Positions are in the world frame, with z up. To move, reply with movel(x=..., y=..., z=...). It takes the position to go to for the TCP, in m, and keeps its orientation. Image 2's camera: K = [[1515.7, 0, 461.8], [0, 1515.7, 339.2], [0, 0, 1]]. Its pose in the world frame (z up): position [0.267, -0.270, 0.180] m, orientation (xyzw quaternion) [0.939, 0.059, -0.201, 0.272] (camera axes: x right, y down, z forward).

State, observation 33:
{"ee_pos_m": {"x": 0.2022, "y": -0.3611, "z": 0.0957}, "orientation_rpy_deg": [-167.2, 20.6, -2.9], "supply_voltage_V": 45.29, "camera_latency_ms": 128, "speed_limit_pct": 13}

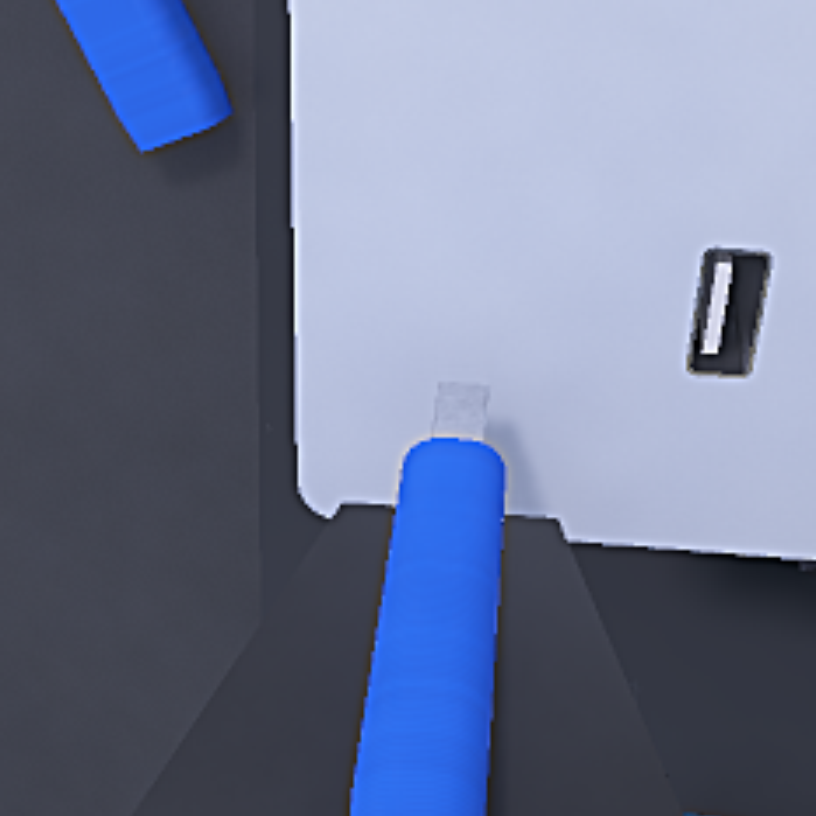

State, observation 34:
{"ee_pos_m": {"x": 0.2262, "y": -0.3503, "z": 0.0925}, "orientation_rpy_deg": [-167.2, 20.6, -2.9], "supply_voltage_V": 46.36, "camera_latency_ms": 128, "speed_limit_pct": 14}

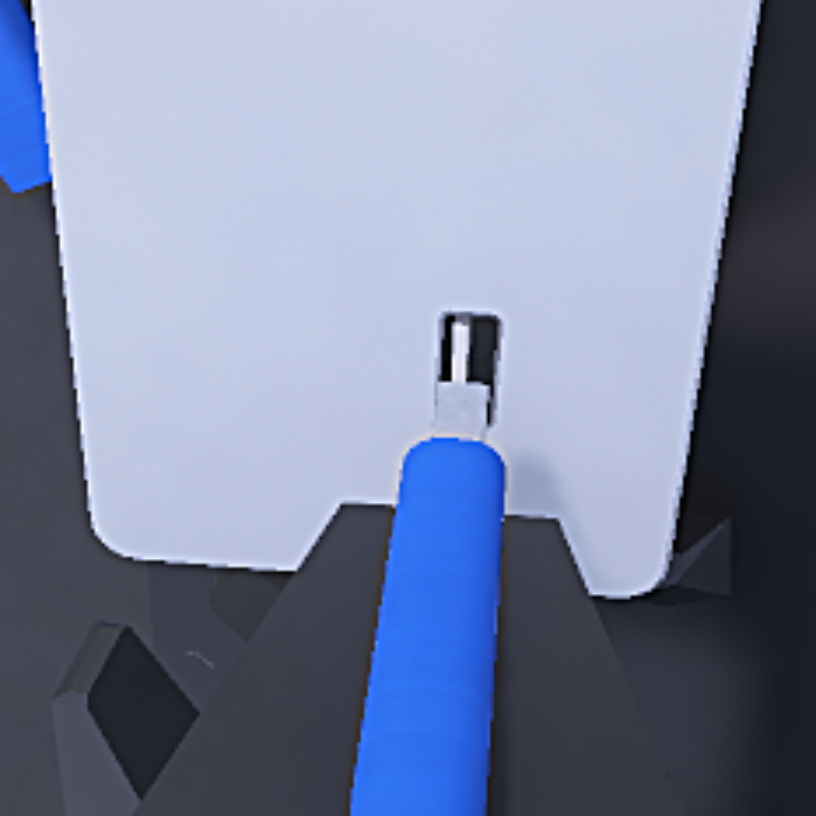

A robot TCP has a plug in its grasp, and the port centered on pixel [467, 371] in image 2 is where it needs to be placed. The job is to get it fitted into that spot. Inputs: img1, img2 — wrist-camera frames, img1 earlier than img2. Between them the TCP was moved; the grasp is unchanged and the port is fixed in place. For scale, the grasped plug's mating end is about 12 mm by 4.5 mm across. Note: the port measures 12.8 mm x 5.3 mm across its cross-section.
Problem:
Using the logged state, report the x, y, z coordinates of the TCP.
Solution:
{"x": 0.2262, "y": -0.3503, "z": 0.0925}
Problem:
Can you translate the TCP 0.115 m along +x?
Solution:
movel(x=0.3412, y=-0.3503, z=0.0925)
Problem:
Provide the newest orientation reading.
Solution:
[-167.2, 20.6, -2.9]
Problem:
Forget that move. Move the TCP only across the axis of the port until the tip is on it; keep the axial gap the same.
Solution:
movel(x=0.2262, y=-0.3504, z=0.0925)
